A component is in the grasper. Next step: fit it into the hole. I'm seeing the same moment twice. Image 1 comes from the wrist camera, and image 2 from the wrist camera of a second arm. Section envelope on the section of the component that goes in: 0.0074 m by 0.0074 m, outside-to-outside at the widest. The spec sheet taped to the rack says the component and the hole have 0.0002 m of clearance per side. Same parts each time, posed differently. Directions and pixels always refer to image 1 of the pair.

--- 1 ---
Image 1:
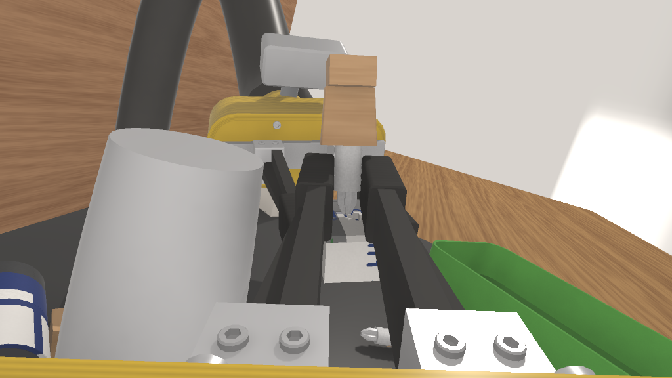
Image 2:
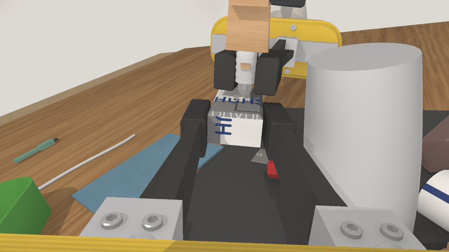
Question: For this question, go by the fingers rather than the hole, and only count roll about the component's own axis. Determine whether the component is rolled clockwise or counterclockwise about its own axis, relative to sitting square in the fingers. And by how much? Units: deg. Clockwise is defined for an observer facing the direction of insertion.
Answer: 6° counterclockwise

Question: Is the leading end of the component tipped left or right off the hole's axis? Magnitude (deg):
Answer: 2° right
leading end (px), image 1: (346, 213)

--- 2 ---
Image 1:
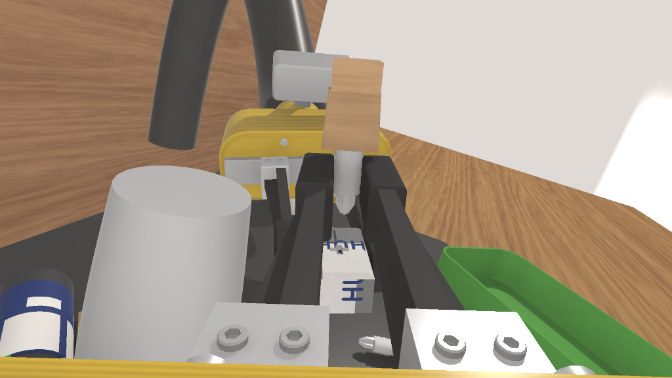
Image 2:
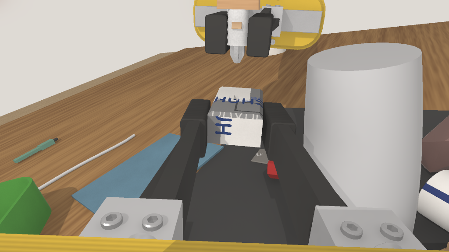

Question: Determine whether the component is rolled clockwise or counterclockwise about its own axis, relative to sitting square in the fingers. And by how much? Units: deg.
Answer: 0°

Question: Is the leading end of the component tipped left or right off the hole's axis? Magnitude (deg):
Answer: 2° left
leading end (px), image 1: (344, 212)

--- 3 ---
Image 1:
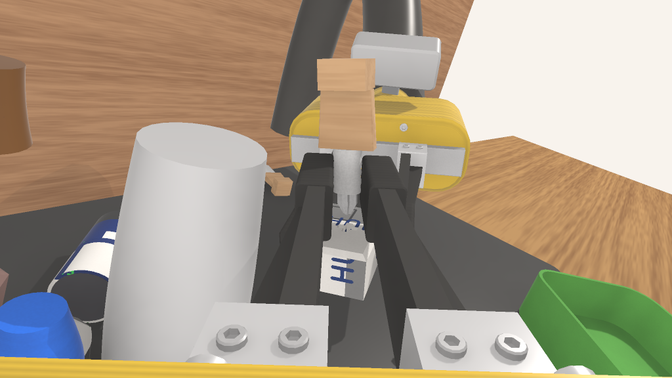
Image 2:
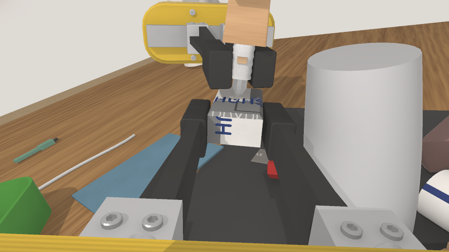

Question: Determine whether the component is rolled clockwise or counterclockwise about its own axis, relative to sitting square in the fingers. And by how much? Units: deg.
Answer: 17° clockwise

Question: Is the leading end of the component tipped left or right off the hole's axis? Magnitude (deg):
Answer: 3° right
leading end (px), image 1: (347, 213)

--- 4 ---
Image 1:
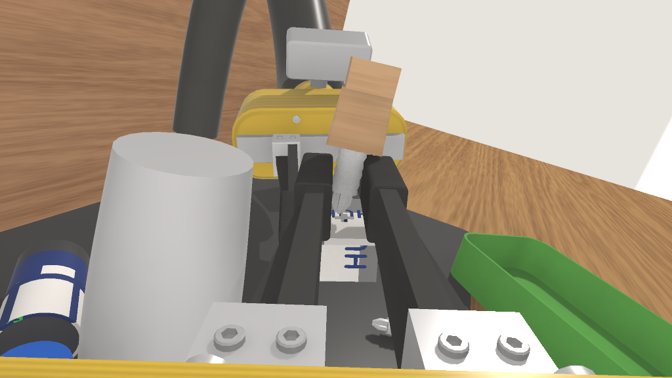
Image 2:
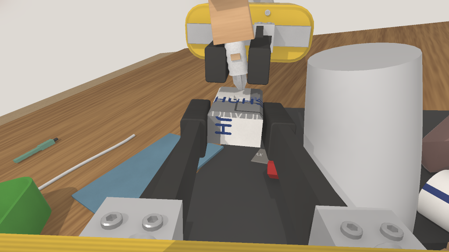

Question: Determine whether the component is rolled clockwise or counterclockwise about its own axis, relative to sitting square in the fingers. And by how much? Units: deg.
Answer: 0°

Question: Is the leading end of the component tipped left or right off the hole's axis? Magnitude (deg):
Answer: 11° left
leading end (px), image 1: (338, 212)

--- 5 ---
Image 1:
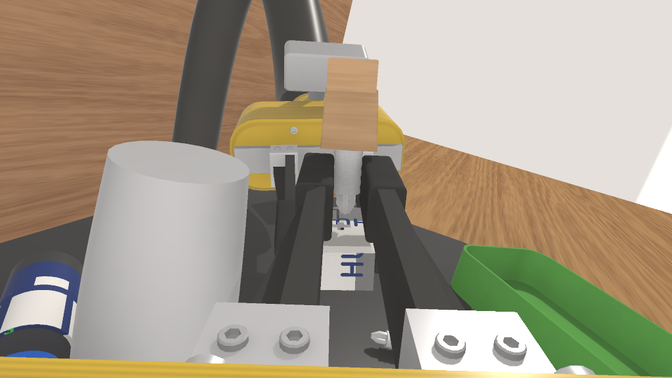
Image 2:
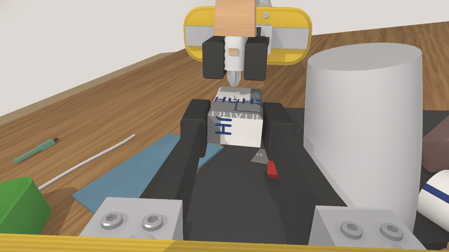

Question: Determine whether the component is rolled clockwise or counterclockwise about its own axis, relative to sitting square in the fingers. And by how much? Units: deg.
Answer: 4° clockwise

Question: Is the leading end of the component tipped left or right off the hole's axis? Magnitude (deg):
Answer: 1° left
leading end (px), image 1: (345, 213)
